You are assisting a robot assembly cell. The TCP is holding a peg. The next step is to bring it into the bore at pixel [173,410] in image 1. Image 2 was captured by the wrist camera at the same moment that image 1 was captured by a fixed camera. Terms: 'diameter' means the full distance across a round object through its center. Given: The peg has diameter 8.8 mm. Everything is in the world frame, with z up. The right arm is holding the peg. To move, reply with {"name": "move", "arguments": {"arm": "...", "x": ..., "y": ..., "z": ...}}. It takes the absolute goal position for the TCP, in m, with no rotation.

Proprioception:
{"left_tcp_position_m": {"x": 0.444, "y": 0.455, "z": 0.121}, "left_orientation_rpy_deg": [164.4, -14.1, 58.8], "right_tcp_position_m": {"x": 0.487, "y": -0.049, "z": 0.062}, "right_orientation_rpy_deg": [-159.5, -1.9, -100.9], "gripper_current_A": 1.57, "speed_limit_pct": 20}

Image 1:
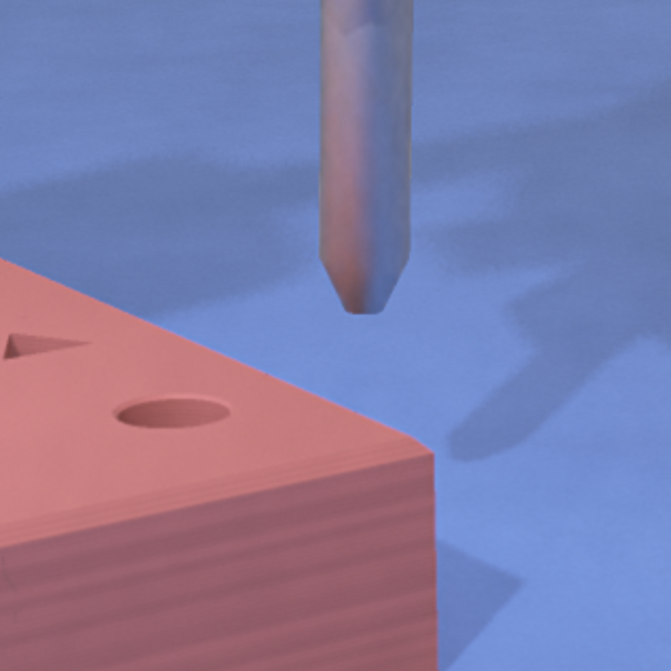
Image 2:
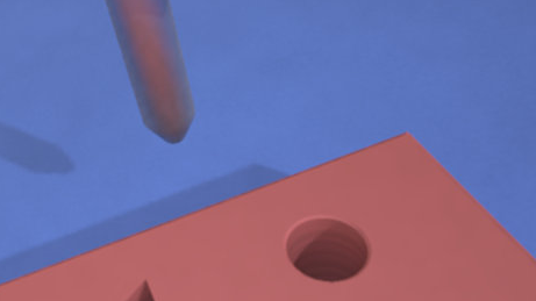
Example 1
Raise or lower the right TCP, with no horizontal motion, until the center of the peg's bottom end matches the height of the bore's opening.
{"name": "move", "arguments": {"arm": "right", "x": 0.487, "y": -0.049, "z": 0.059}}
